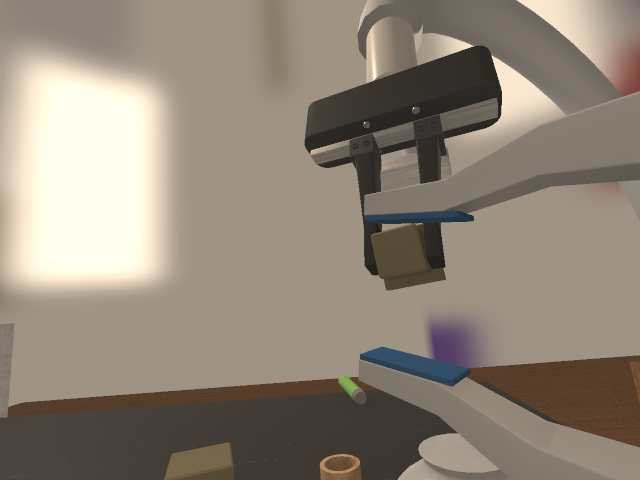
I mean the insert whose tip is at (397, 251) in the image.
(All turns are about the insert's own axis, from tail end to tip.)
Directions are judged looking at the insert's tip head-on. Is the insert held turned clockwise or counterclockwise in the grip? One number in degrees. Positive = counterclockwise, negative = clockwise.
5
